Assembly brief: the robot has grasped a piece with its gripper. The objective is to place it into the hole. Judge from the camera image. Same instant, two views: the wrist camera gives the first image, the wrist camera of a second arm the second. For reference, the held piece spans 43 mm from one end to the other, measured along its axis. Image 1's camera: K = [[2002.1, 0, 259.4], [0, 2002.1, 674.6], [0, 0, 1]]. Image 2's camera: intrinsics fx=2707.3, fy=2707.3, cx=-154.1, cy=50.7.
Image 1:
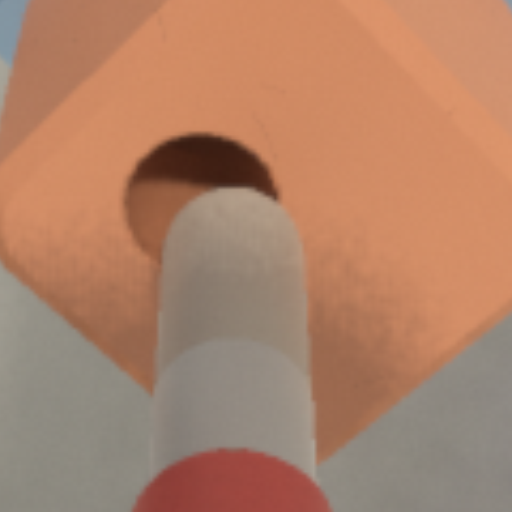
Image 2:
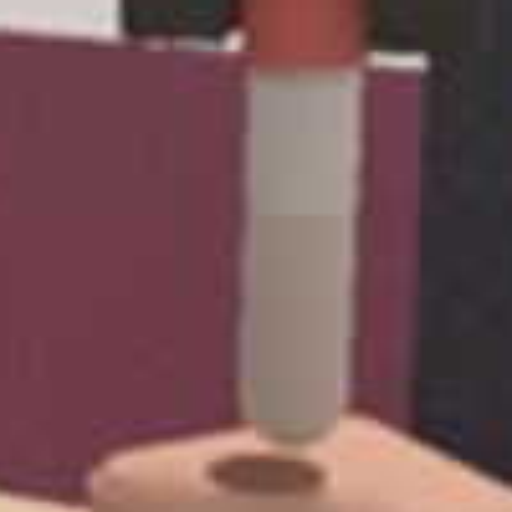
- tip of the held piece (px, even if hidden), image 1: (233, 226)
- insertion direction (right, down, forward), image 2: [0.00, 0.98, 0.21]
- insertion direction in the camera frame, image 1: [0.00, -0.63, 0.78]
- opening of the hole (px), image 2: (265, 472)
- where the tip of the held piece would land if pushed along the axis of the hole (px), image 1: (233, 208)
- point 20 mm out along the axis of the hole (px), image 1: (194, 369)
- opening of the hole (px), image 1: (201, 209)
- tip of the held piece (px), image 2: (291, 445)
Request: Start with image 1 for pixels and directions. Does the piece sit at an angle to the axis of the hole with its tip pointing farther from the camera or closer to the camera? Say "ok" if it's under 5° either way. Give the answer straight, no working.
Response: ok
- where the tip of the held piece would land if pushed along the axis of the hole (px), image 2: (290, 474)
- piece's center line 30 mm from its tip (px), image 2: (303, 91)
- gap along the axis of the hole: 2.6 mm
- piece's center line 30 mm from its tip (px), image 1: (232, 502)
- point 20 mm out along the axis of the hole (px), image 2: (272, 239)
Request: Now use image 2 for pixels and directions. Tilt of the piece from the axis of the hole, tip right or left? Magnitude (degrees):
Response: 0.0°
